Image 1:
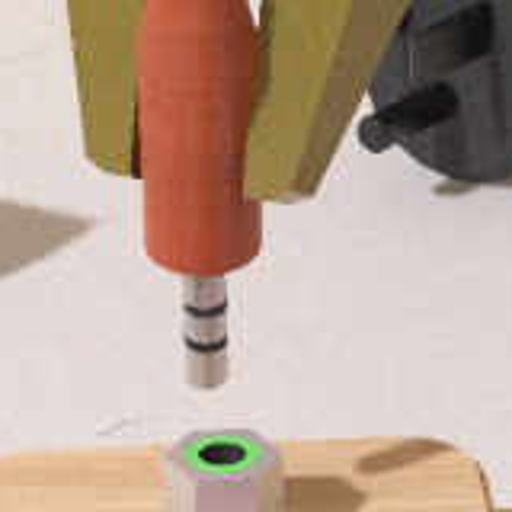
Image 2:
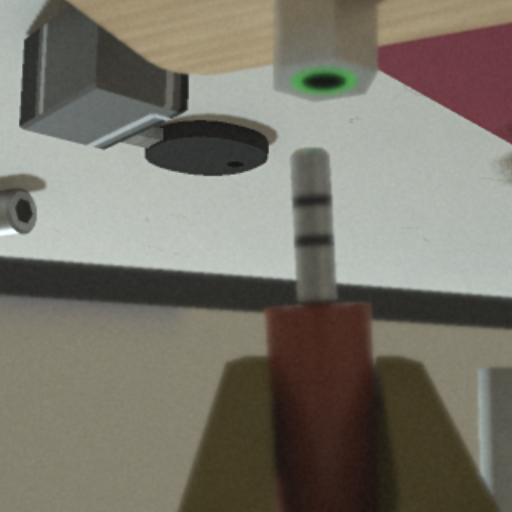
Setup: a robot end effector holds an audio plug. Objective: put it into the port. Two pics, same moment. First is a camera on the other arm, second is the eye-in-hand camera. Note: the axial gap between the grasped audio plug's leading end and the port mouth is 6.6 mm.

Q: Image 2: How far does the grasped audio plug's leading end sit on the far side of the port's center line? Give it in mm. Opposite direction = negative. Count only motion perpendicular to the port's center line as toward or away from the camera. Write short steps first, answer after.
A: Image 2: leading end at [309, 150], port at [324, 81]
Image 1: leading end at [207, 381], port at [222, 454]
Let g be the gap along the axis, d the offset away from image 2's camera, and s the offset to the right in image 2
s ≈ -1.3 mm
In image 2 it looks 6.0 mm out along the axis: 0.92 g + 0.38 d = 6.0
In image 1 it looks 6.1 mm out along the axis: 0.88 g - 0.45 d - 0.15 s = 6.1
Solving: g = 6.6 mm, d = -0.2 mm
So: -0.2
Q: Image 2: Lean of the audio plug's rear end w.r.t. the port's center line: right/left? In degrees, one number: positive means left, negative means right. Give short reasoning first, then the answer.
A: Leading end at [309, 150]
30 mm back along its center line: [326, 483]
If it were straight, that would be at [307, 490]
The difference has a component of 18.7 px right
At about 11.5 px/mm, that's 18.7 / 11.5 = 1.6 mm
Its rear end leans asin(1.6 / 30) = 3° that way, so its leading end points left
So: -3
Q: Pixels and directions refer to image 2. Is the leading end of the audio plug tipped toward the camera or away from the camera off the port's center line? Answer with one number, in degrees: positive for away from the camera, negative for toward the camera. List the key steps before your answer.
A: If it were straight, the audio plug would be seen about 71° from end-on
It's seen about 81° from end-on
Its rear end leans 81 - 71 = 10° away from the camera, so its leading end points toward the camera
So: -10
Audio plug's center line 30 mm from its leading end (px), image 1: [198, 72]
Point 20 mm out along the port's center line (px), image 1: [218, 235]
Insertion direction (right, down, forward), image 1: [0.02, 0.89, 0.45]
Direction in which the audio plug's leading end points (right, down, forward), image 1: [0.02, 0.80, 0.60]
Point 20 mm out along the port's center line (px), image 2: [323, 297]
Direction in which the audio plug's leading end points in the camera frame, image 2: [-0.05, -1.00, -0.01]
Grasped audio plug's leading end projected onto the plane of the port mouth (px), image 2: [309, 80]
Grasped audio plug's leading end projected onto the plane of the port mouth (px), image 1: [209, 451]
